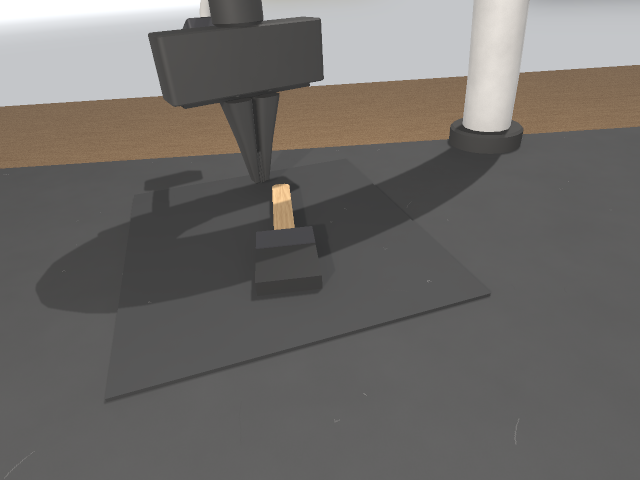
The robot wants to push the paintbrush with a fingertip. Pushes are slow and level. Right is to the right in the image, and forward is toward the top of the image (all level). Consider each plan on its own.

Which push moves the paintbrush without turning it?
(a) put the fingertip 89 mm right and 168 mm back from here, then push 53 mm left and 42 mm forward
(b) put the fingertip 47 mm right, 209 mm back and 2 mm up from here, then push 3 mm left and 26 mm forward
(b)
